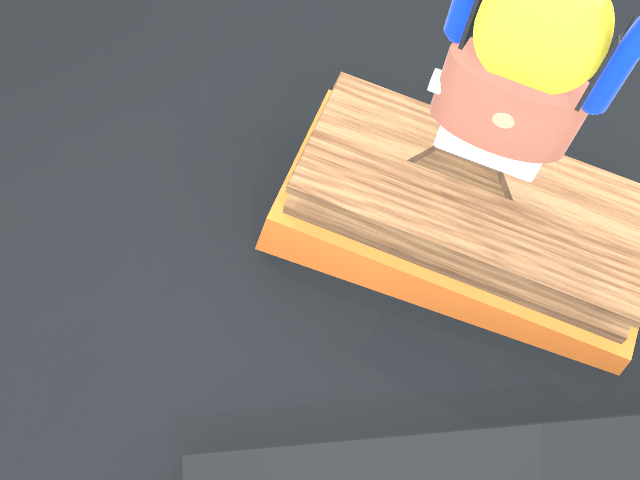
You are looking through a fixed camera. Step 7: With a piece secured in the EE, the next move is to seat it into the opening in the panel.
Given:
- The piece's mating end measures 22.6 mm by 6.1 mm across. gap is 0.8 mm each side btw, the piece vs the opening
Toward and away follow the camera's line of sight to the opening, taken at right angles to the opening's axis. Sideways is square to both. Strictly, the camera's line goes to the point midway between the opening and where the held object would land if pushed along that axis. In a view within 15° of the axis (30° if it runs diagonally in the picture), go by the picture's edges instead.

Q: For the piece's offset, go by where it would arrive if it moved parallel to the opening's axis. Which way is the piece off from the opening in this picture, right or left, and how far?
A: Right, 3 mm
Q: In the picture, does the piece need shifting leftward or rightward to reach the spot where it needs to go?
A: It needs shifting leftward.
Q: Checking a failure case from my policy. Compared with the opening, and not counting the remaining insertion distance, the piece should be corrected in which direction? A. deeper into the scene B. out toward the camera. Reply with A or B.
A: A
